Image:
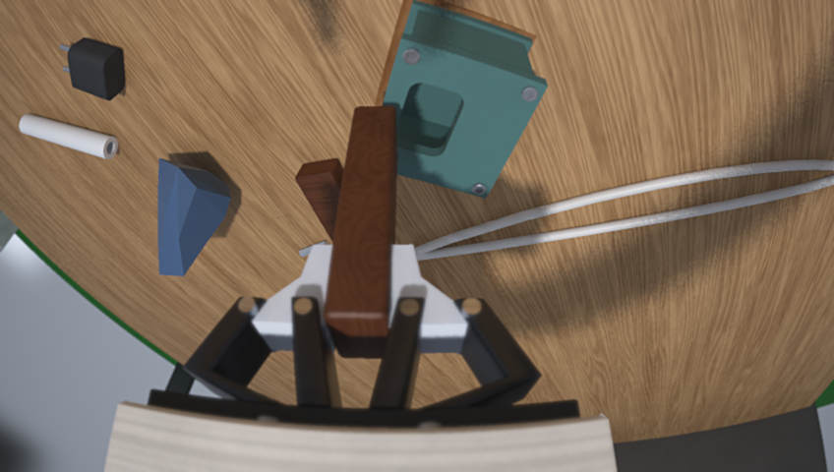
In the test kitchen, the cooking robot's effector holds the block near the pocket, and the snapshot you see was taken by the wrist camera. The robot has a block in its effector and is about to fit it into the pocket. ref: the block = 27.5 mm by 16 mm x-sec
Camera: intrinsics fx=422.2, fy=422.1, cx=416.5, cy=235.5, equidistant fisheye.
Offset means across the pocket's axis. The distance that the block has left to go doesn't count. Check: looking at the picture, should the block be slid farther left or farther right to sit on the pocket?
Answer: Farther right

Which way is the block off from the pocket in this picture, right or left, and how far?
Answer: Left, 19.0 mm

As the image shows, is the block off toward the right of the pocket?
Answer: No

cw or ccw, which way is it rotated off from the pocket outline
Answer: ccw

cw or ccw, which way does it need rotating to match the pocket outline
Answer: cw

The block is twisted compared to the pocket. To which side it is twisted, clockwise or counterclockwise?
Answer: Counterclockwise

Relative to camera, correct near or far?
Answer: Near

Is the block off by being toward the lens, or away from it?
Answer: Away from the lens, 4.1 mm.

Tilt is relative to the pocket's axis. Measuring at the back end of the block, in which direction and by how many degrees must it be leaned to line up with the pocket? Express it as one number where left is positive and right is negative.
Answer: +6°

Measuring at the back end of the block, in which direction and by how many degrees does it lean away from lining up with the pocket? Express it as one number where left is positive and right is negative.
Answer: -6°

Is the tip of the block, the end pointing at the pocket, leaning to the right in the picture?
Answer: No
